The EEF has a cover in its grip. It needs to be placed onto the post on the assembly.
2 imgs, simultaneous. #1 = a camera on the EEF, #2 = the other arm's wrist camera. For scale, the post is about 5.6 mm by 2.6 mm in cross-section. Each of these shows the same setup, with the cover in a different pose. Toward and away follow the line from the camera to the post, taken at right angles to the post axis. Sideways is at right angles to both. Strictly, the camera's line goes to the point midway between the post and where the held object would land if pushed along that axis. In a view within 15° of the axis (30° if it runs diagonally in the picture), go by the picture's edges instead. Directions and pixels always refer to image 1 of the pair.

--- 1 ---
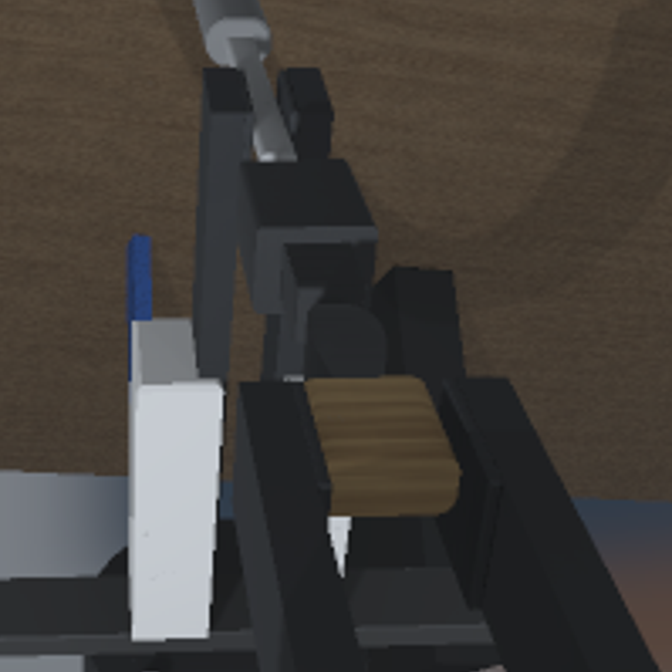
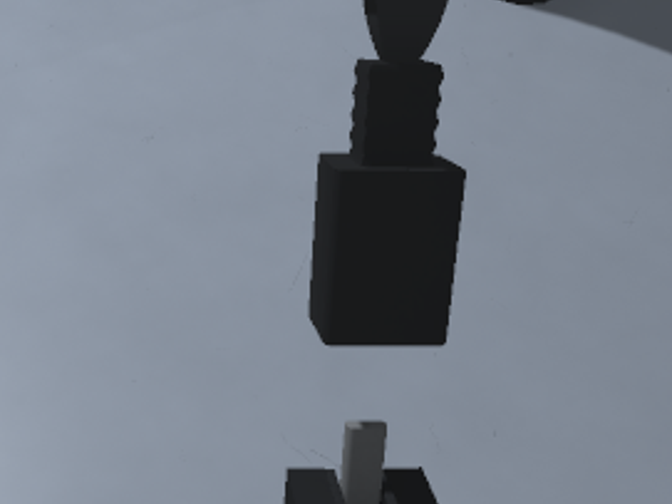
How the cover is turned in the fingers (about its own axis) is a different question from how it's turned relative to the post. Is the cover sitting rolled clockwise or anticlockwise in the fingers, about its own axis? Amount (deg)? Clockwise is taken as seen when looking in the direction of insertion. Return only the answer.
0°
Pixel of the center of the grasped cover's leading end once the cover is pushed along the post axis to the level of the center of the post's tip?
(278, 161)
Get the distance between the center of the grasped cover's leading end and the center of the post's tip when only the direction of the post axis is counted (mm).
13.1 mm

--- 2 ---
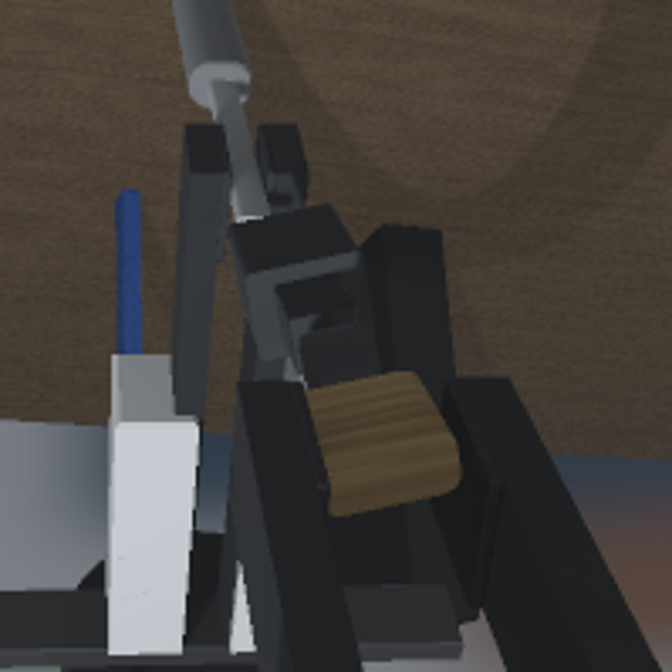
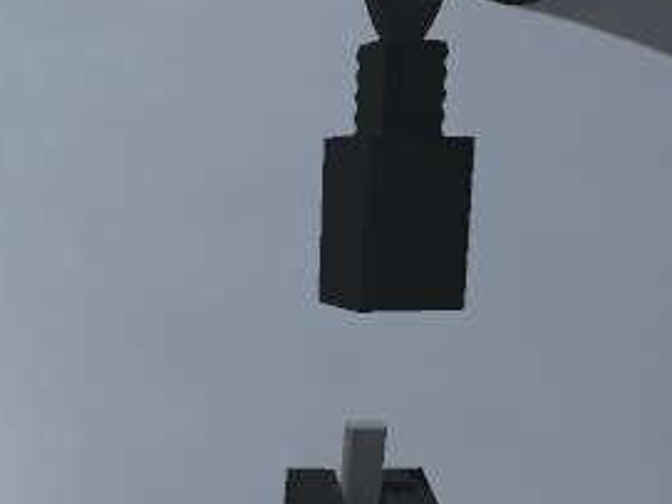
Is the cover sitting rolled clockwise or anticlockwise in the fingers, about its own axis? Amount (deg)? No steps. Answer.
anticlockwise, 12°
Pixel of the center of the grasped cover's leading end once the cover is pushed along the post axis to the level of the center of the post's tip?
(272, 203)
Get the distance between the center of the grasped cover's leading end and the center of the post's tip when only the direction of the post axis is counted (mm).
15.3 mm

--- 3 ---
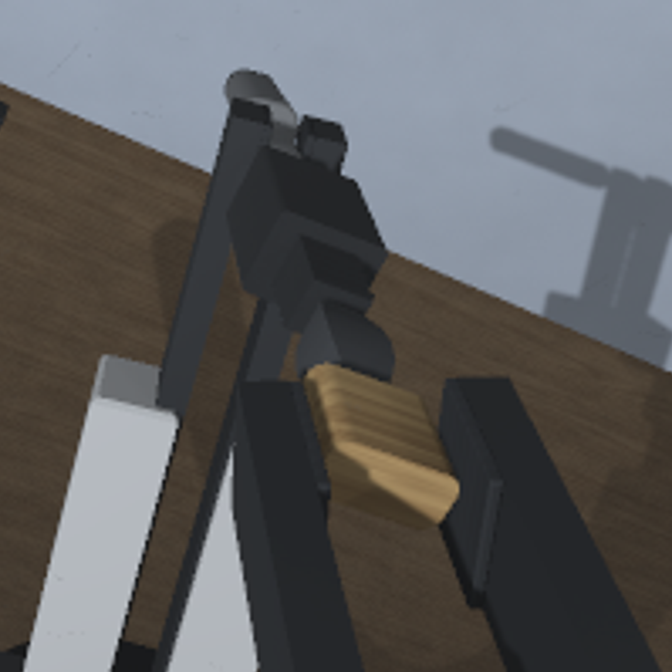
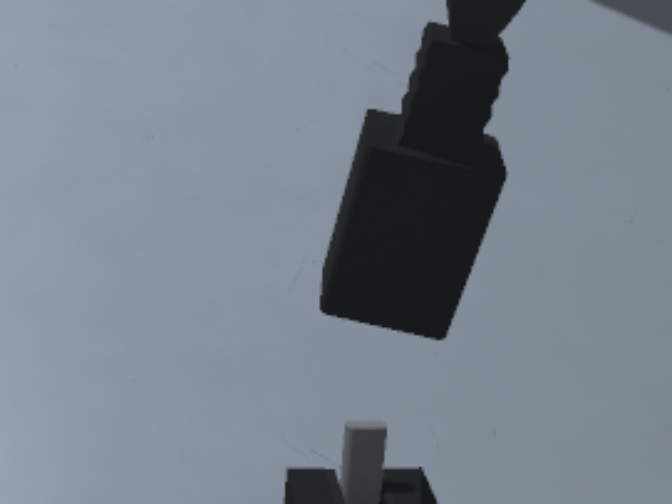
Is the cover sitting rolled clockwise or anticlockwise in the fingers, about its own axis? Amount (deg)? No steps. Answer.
clockwise, 23°
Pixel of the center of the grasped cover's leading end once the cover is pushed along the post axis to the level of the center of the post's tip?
(282, 180)
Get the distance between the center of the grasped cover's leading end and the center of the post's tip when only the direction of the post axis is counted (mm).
17.6 mm

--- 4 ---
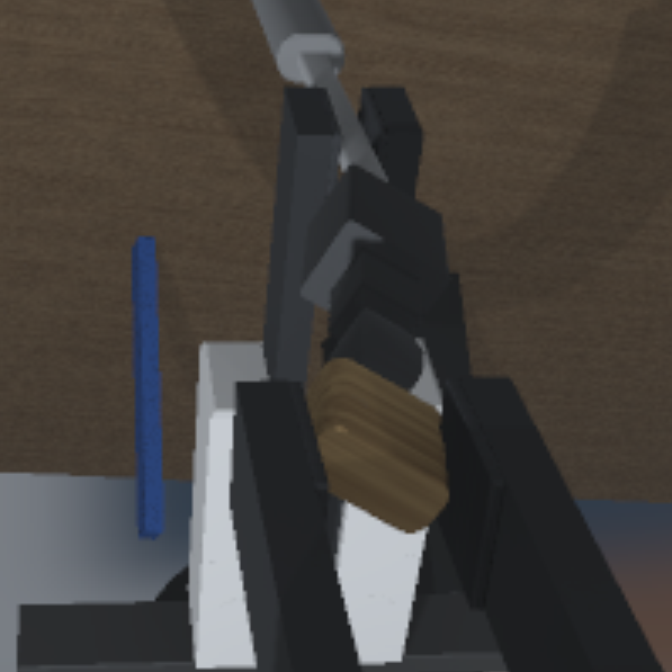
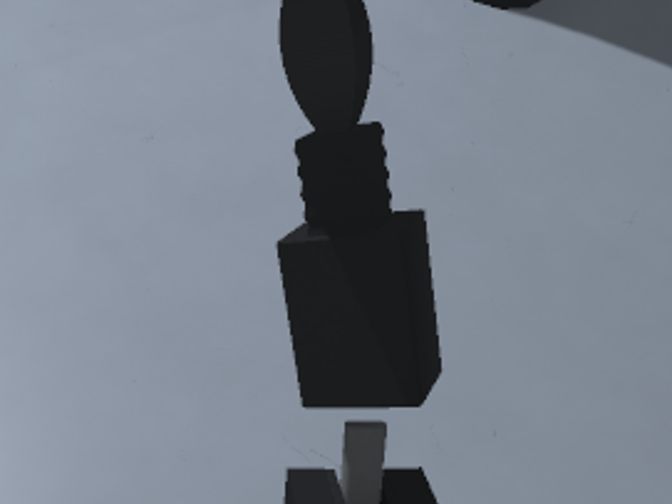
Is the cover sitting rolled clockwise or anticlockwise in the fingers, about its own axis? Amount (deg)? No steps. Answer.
clockwise, 28°
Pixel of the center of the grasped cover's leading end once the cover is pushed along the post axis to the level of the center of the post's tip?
(365, 204)
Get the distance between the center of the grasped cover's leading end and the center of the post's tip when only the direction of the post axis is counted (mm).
6.2 mm
